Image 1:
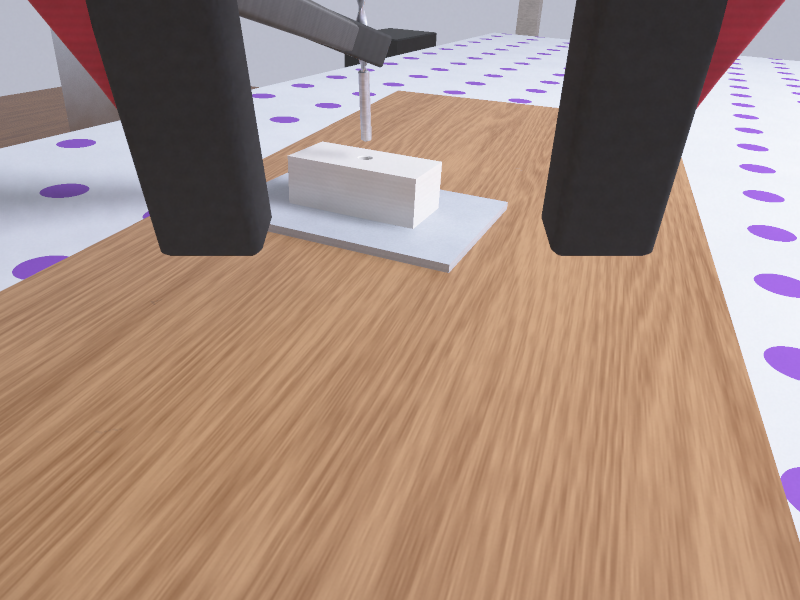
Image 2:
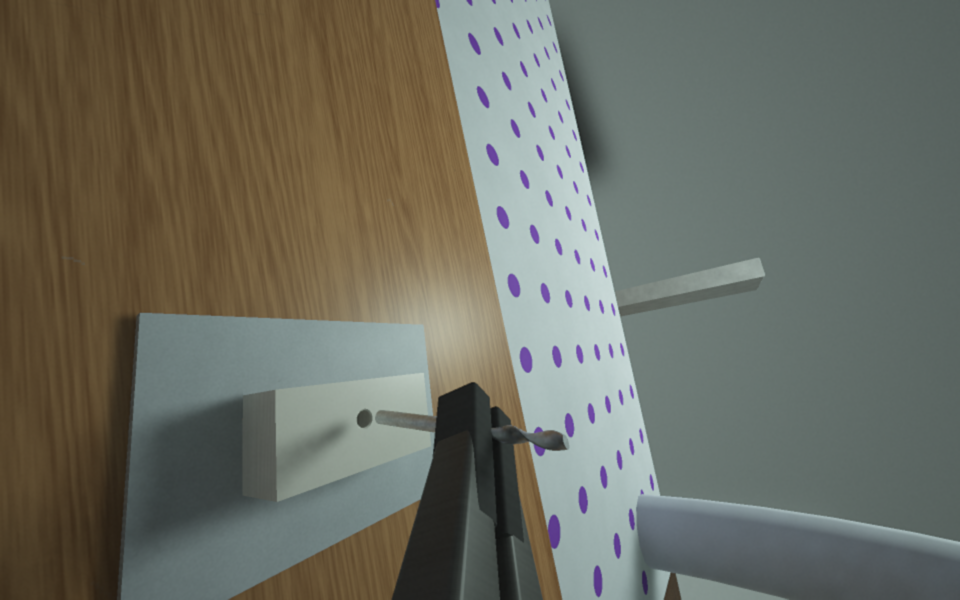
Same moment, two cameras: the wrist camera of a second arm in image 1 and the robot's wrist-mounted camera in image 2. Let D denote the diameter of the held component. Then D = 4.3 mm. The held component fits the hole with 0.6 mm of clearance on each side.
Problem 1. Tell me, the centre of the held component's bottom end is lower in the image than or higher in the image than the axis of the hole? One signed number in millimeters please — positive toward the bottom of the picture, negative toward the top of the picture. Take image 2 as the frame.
0
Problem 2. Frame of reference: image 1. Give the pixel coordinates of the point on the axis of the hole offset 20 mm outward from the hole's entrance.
(366, 108)
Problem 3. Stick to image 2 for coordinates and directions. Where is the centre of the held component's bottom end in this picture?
(379, 416)
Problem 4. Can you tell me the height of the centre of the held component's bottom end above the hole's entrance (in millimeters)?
7 mm
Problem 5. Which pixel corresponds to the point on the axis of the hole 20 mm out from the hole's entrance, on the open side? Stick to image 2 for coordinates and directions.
(406, 416)
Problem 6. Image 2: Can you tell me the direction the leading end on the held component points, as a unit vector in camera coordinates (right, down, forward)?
[-0.81, 0.11, 0.58]
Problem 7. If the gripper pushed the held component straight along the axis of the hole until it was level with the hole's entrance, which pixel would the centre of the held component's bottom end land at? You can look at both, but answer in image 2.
(365, 417)
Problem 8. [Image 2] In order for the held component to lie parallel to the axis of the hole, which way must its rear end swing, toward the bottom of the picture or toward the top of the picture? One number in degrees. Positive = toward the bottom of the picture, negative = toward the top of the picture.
-7
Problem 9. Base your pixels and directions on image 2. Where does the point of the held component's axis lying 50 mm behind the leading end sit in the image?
(519, 435)
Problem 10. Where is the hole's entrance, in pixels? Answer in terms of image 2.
(364, 418)
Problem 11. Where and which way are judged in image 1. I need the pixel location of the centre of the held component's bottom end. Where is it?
(366, 139)
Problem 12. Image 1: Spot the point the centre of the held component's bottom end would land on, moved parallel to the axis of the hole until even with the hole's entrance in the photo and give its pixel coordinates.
(366, 157)
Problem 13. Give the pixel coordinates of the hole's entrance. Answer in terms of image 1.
(365, 157)
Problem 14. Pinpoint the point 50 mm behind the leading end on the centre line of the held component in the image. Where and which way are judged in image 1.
(361, 7)
